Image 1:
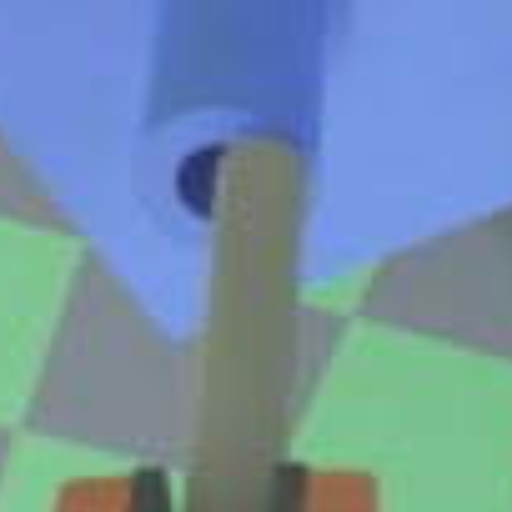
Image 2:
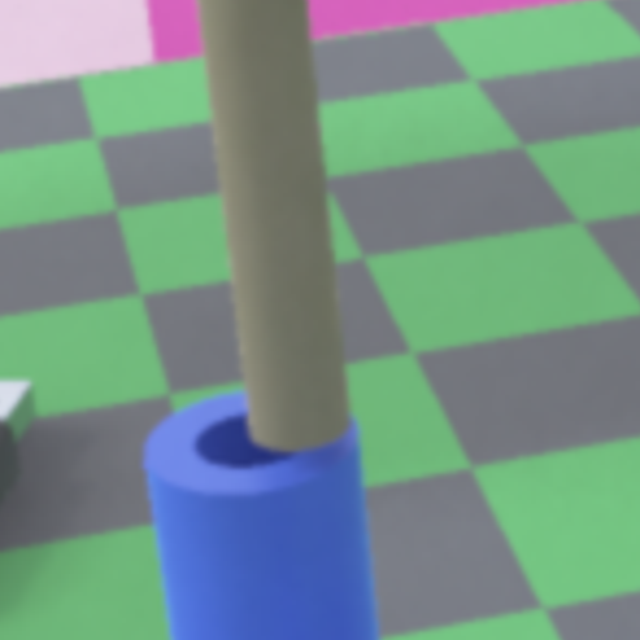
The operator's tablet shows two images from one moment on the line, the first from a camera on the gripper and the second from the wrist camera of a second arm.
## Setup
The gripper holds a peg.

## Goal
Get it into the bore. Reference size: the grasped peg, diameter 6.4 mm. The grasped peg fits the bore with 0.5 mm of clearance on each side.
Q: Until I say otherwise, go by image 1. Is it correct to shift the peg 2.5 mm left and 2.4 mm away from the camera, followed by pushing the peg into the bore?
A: Yes. It's already straight, so go ahead.
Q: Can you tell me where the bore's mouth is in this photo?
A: (226, 184)
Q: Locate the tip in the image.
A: (262, 173)
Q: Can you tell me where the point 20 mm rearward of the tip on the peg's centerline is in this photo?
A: (246, 364)
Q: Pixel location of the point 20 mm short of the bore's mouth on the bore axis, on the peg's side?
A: (207, 374)
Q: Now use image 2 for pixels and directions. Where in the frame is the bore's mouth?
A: (251, 439)
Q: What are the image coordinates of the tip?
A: (301, 426)
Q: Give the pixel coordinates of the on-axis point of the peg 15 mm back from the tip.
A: (275, 202)
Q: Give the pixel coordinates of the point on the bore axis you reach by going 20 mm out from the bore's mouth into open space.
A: (215, 142)
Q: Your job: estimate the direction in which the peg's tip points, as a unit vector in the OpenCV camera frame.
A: [0.08, 0.90, 0.43]
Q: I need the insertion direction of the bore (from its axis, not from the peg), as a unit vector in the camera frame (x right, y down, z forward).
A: [0.08, 0.90, 0.43]
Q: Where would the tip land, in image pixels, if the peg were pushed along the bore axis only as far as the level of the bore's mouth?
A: (303, 445)
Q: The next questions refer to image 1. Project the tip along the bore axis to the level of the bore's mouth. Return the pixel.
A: (263, 161)
